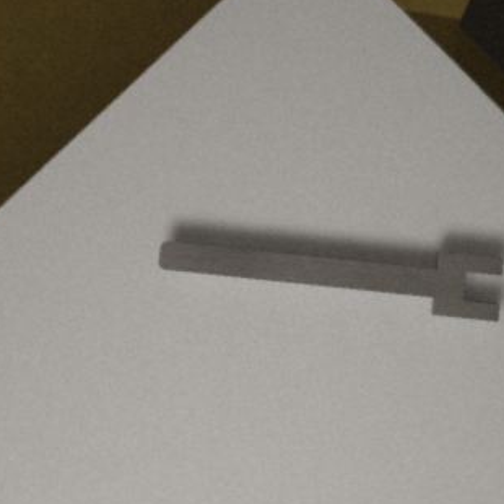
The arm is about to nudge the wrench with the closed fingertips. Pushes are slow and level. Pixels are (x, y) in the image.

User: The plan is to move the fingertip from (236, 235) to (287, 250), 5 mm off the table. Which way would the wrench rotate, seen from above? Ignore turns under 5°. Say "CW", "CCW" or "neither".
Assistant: neither
